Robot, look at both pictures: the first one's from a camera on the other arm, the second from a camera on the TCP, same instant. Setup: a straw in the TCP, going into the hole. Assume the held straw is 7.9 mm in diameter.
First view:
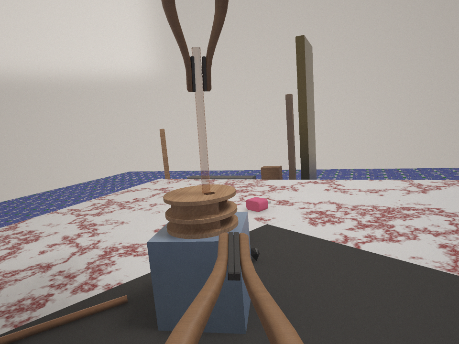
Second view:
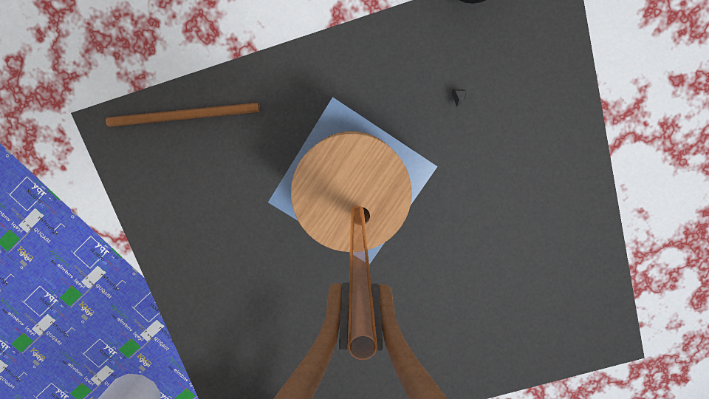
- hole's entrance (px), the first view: (209, 193)
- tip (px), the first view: (206, 192)
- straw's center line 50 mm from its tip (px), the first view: (202, 139)
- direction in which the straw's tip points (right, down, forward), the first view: [0.06, 0.98, 0.19]
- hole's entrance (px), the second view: (360, 216)
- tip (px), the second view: (357, 211)
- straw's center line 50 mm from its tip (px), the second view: (358, 242)
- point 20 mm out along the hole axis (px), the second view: (361, 225)
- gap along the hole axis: 0.7 mm
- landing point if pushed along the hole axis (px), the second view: (357, 211)
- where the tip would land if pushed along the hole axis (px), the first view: (206, 193)
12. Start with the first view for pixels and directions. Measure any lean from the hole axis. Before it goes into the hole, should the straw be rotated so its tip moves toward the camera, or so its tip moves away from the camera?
It should be rotated so its tip moves toward the camera.
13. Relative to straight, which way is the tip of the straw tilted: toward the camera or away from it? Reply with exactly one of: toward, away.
away
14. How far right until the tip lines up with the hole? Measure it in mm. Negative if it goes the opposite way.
2.8
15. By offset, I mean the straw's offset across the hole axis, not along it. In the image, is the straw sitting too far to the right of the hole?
No
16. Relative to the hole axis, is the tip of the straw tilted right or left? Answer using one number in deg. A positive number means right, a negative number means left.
-1.2
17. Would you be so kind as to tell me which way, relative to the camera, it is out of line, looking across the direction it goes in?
Away from the camera
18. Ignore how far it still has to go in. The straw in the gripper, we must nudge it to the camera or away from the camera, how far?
To the camera, 2.1 mm.
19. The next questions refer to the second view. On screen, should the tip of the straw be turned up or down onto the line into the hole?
down
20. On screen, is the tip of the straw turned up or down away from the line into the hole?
up
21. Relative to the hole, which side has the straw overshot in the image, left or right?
Left
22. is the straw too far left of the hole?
yes
